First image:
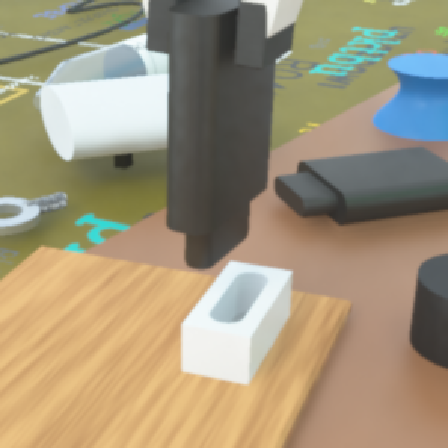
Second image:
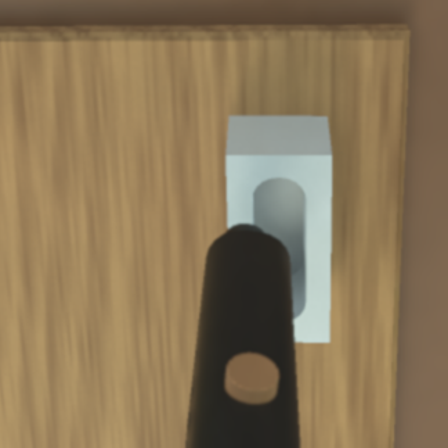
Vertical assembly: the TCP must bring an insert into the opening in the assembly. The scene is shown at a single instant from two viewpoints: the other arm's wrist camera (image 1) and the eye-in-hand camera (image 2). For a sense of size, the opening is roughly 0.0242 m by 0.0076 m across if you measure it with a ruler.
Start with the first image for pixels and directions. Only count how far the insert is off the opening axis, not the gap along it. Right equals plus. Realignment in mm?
5 mm
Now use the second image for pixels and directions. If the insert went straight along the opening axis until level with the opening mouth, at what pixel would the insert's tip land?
(240, 247)
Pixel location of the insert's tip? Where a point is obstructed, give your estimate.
(238, 293)
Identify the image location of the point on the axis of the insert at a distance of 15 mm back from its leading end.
(236, 375)
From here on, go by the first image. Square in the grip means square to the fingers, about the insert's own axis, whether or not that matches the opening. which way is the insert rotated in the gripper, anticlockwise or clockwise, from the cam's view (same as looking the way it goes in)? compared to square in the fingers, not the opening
clockwise
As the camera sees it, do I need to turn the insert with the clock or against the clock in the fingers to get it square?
against
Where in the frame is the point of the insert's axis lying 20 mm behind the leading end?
(221, 159)
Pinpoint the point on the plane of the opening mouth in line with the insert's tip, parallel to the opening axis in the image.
(216, 291)
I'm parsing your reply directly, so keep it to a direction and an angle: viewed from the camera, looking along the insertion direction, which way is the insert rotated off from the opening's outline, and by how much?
clockwise 7°
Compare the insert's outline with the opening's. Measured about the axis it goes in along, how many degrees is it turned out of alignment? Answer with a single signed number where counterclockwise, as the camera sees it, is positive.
-7 degrees
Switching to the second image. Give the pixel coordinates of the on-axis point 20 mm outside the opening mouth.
(281, 351)
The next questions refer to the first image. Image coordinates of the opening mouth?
(239, 296)
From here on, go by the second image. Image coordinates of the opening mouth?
(279, 252)
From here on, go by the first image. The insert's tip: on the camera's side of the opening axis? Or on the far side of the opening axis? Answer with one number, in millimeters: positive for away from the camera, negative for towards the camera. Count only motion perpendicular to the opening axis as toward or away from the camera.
2
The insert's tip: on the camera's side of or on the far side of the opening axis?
far side
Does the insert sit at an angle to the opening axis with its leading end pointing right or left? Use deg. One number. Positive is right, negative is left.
-1
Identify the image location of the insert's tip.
(217, 249)
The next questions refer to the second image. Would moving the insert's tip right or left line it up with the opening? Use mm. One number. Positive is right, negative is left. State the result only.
6
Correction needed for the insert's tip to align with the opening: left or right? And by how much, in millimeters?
6 mm right
